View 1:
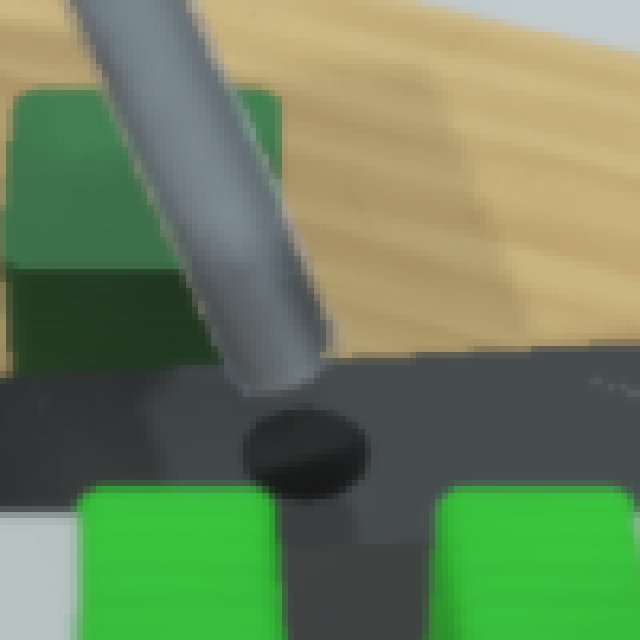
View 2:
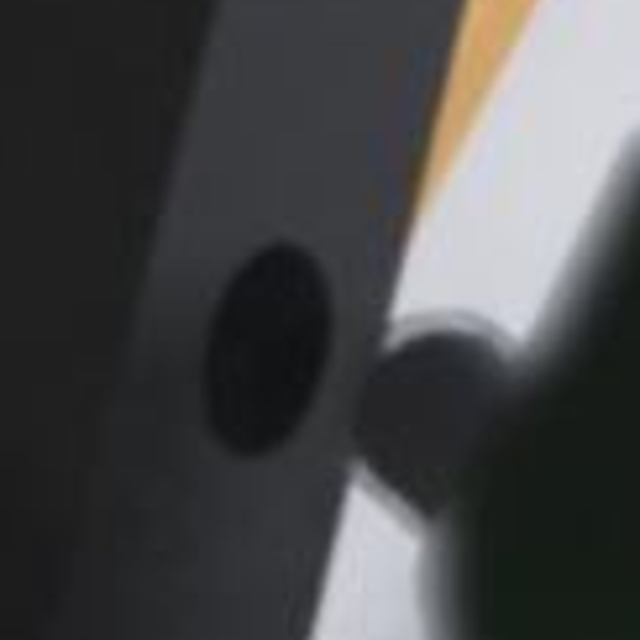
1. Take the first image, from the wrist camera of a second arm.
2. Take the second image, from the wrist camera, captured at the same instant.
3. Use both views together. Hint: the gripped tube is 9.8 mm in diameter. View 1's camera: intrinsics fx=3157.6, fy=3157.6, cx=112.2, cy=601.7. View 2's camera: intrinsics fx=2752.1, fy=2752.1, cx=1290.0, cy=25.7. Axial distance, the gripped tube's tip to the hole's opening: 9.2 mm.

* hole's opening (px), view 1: [305, 453]
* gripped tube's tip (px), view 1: [291, 367]
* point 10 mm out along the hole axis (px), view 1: [306, 369]
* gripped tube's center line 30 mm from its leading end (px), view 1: [145, 39]
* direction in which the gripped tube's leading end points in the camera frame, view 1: [0.41, 0.83, 0.39]
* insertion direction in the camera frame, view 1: [0.04, 0.66, 0.75]
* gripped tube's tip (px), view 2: [416, 393]
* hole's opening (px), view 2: [269, 350]
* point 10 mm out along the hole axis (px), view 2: [449, 377]
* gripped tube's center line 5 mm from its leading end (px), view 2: [467, 437]
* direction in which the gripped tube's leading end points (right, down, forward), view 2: [-0.69, -0.33, 0.64]
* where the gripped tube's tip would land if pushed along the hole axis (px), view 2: [250, 368]
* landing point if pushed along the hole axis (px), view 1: [291, 444]

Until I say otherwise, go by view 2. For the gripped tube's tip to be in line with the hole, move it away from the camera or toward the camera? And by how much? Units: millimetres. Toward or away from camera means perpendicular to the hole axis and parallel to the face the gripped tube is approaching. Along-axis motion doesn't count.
away, 1.3 mm

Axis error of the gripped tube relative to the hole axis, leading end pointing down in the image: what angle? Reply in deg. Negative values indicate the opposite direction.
-19

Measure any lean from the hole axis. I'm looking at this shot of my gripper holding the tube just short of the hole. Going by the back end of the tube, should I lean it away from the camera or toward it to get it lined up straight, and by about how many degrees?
Away from the camera, 26°

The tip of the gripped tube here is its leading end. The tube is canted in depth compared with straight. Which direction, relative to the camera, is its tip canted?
Away from the camera
